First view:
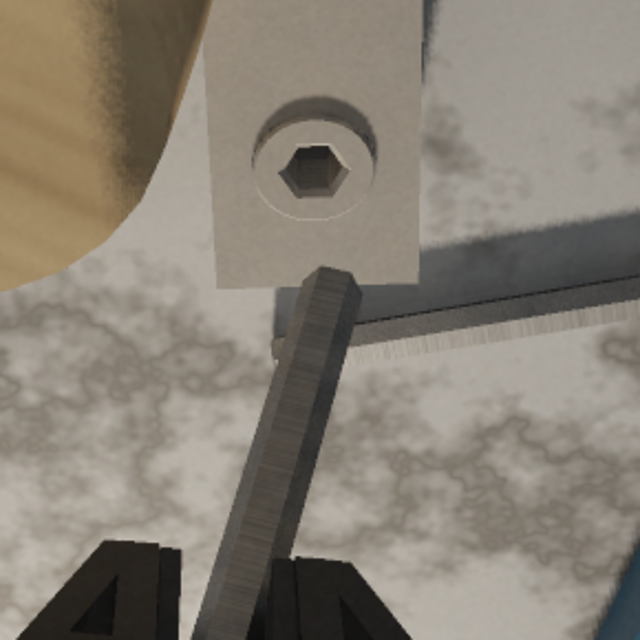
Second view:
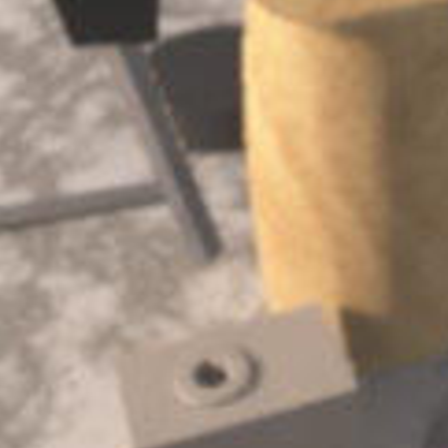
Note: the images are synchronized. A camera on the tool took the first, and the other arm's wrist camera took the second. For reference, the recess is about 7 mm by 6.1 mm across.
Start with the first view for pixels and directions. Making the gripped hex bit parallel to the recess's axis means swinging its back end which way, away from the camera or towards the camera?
towards

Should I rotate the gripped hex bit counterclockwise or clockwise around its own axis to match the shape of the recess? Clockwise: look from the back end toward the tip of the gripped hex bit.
counterclockwise

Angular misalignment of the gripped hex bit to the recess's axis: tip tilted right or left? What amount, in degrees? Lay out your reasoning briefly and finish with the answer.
Tip at [333, 284]
30 mm back along its center line: [268, 505]
If it were straight, that would be at [349, 475]
The difference has a component of 84.5 px left
At about 10.91 px/mm, that's 84.5 / 10.91 = 7.7 mm
Its back end leans asin(7.7 / 30) = 15° that way, so its tip points right
So: 15 deg right

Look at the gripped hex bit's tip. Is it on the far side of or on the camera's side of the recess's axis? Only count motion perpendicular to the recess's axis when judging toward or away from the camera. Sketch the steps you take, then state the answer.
The first view: tip at [333, 284], recess at [314, 171]
The second view: tip at [209, 255], recess at [212, 372]
Let g be the gap along the axis, d the offset away from the first view's camera, and s the offset to the right in the first view
s ≈ 1.1 mm
In the first view it looks 12.1 mm out along the axis: 0.53 g + 0.85 d = 12.1
In the second view it looks 19.5 mm out along the axis: 0.68 g - 0.07 d - 0.73 s = 19.5
Solving: g = 29.4 mm, d = -4.1 mm
So: camera's side
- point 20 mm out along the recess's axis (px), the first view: [321, 266]
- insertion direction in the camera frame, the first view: [0.05, -0.53, 0.85]
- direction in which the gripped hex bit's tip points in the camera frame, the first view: [0.29, -0.64, 0.71]
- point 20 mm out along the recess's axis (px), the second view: [195, 297]
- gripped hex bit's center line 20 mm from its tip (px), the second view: [165, 151]
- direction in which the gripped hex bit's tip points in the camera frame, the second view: [0.28, 0.79, 0.54]
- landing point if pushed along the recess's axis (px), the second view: [234, 370]
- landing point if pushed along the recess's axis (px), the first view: [321, 141]

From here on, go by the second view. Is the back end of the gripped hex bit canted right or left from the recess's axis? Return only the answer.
left

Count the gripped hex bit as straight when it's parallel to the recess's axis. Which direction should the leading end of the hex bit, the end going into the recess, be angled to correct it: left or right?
left
